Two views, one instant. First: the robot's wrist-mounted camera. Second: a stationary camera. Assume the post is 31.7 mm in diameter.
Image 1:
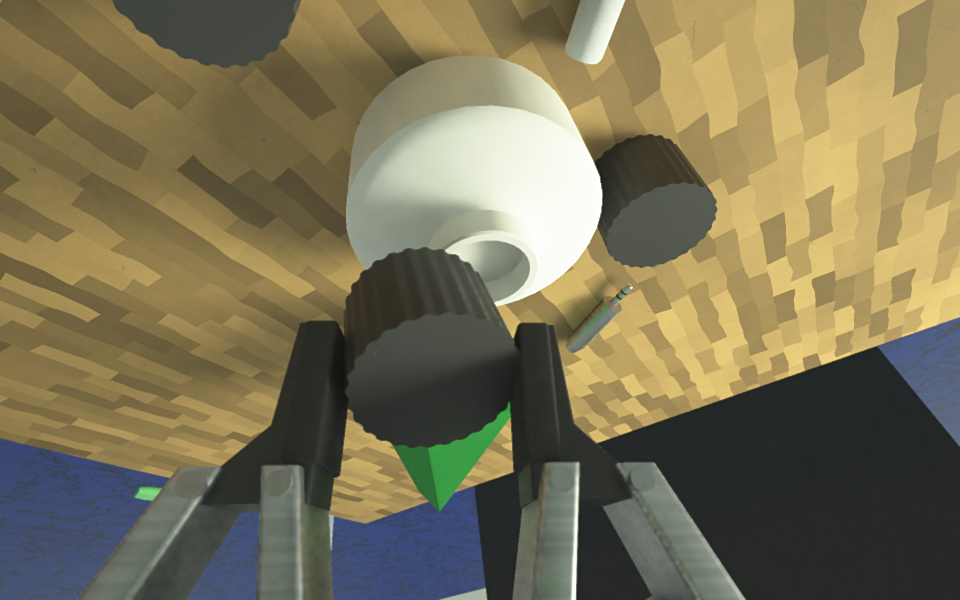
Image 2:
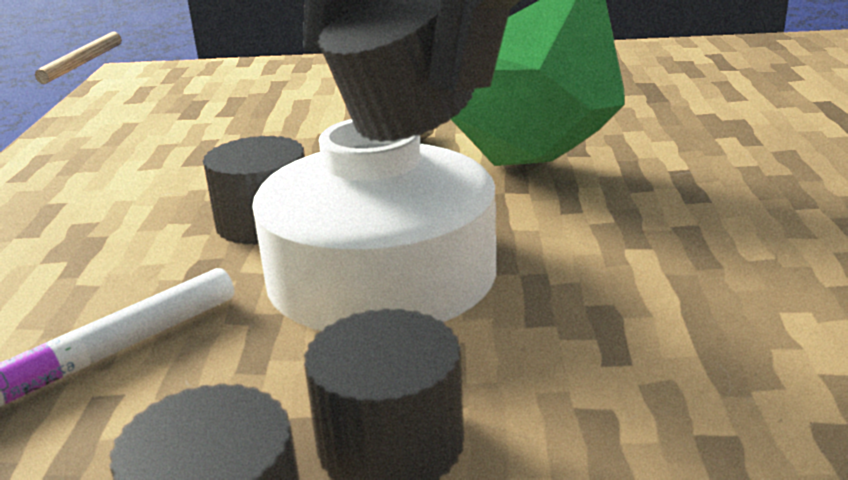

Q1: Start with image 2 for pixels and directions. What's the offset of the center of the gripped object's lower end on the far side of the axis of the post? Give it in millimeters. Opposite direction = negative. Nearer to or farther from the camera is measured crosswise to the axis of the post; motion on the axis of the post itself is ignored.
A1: -13

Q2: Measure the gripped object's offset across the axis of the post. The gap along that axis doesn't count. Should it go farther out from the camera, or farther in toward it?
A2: Farther out from the camera, 13 mm.

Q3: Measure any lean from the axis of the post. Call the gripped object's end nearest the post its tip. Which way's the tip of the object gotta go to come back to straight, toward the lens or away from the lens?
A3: Toward

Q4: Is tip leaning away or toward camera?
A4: away

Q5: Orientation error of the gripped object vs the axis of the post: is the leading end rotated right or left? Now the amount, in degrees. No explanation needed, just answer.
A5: right, 15.9°

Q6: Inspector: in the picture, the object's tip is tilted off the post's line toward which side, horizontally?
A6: Right
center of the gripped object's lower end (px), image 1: (418, 312)
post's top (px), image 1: (485, 274)
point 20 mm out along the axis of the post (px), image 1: (495, 330)
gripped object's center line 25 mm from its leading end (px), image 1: (435, 375)
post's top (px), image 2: (369, 133)
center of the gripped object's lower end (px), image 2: (413, 105)
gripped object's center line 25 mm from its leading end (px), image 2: (385, 29)
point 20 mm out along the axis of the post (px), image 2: (364, 71)
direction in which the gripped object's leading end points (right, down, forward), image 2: [0.32, 0.75, 0.58]
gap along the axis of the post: 13 mm
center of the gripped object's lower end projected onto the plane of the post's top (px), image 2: (416, 145)
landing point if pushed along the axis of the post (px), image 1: (416, 276)

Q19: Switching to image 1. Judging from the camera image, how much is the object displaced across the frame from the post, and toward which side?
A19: 19 mm toward the left

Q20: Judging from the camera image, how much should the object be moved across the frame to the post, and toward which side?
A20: 19 mm toward the right
